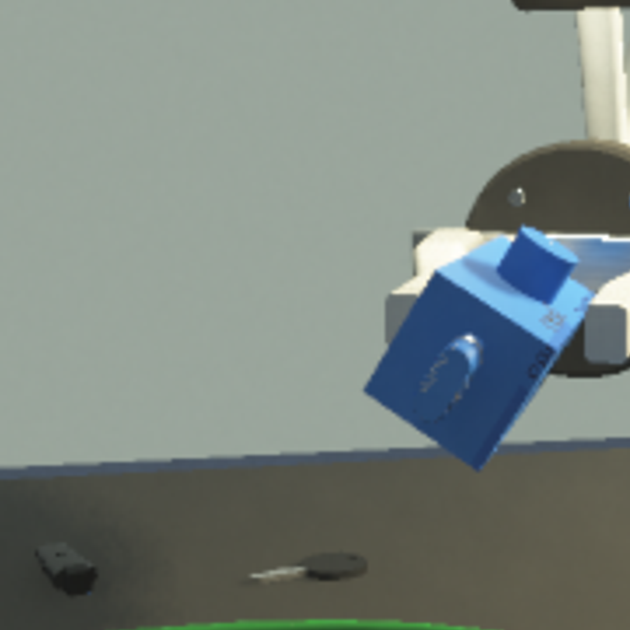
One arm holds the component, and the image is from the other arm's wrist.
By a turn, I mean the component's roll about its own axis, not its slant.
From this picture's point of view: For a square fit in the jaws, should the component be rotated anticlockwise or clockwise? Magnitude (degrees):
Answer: anticlockwise, 31°
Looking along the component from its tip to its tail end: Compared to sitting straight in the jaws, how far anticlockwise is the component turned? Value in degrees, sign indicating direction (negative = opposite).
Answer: -31
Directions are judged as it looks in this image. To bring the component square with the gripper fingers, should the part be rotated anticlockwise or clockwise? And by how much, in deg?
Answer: anticlockwise, 31°
